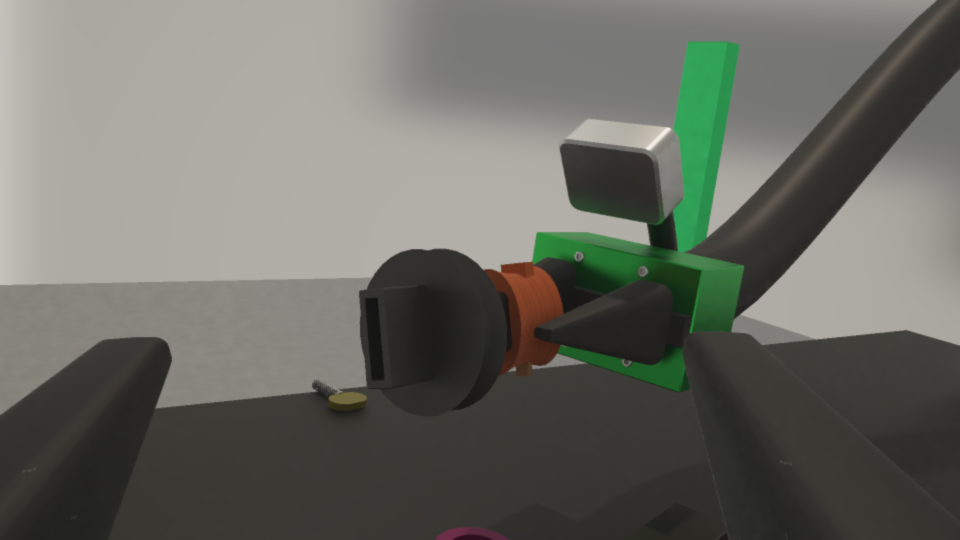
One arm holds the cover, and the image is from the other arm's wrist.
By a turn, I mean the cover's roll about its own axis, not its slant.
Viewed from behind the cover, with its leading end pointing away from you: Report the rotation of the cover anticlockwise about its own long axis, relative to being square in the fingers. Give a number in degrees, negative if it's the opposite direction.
-17
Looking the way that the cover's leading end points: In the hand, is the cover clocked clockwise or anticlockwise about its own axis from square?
clockwise
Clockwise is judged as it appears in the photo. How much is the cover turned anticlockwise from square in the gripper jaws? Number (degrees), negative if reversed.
+17
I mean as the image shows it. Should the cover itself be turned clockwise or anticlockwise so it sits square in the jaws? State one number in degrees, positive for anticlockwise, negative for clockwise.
-17
